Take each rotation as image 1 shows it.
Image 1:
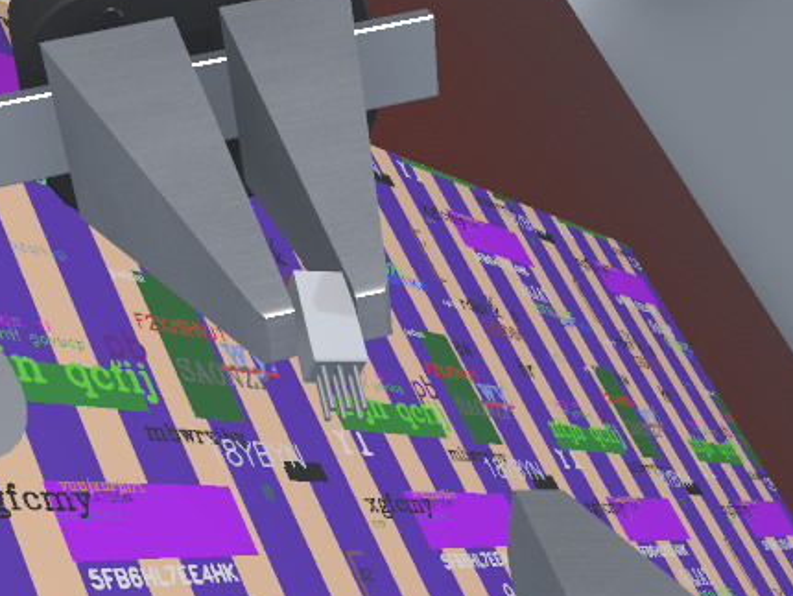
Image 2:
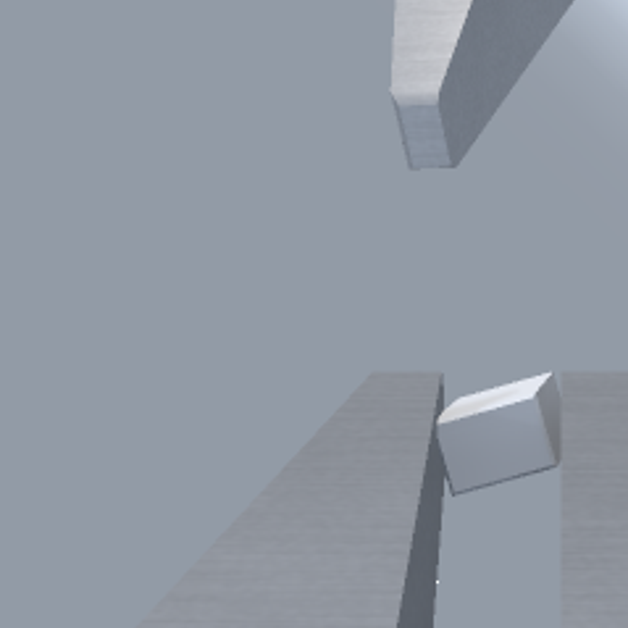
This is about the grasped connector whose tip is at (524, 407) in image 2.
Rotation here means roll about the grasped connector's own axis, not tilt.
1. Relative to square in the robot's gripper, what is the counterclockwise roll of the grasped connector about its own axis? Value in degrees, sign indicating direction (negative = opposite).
-16.2

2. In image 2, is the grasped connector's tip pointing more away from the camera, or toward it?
away
